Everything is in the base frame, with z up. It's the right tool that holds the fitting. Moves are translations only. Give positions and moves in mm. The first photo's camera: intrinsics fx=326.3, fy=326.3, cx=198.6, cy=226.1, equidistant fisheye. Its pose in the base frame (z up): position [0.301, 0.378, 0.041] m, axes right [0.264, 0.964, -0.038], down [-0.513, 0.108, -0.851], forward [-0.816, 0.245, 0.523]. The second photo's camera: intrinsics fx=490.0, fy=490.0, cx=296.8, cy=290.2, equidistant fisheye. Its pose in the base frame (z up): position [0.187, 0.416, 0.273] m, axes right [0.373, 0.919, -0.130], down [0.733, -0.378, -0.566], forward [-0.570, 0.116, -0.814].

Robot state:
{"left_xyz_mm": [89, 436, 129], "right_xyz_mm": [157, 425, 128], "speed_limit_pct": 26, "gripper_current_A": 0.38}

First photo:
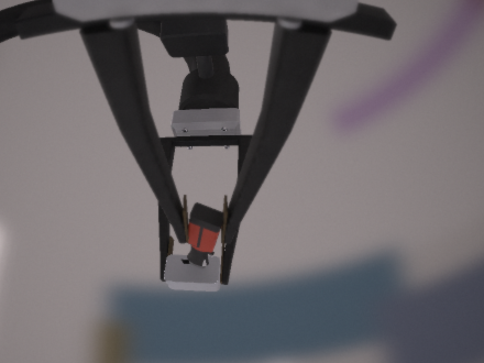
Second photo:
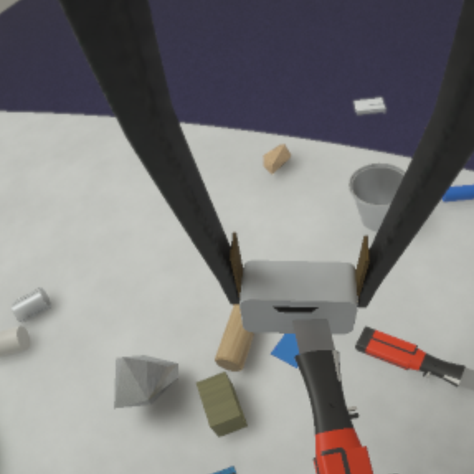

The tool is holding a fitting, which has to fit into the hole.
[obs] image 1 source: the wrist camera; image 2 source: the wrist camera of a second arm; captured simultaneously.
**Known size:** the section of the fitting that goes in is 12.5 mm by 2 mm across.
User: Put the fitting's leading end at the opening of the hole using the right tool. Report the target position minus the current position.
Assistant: [-3, -3, 4]
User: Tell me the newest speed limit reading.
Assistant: 26%
